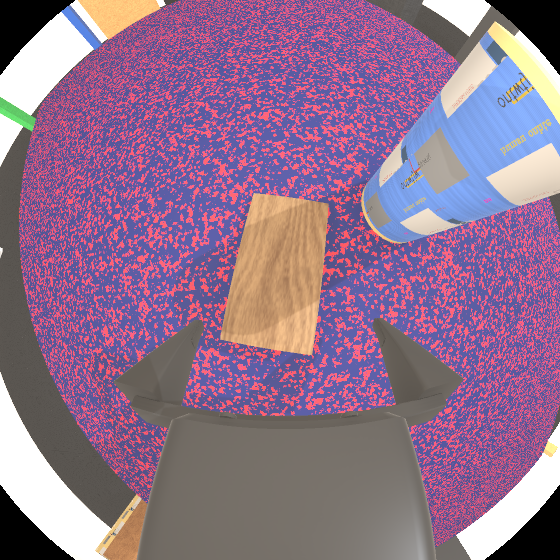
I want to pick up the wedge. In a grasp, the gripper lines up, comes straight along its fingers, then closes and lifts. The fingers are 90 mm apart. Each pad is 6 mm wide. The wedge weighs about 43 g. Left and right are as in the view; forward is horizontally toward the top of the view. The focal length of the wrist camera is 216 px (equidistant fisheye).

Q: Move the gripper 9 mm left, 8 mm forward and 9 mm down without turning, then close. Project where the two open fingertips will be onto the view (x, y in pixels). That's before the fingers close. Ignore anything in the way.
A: [194, 306] and [353, 305]

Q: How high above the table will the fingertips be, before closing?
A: 22 mm

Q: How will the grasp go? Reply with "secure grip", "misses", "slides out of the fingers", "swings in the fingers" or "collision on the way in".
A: secure grip

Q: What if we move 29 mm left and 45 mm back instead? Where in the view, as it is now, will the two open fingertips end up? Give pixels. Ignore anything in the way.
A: [167, 389] and [316, 400]

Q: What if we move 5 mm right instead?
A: [212, 324] and [381, 321]
